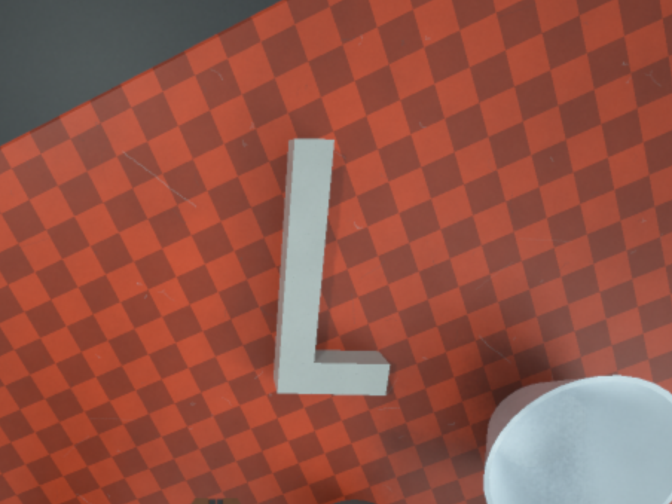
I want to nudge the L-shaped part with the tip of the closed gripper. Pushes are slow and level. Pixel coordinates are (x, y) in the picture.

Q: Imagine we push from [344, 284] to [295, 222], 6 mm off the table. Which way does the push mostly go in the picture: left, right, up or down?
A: up

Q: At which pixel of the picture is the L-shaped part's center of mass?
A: [311, 297]

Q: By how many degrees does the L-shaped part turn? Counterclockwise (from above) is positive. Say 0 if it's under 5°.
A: 14
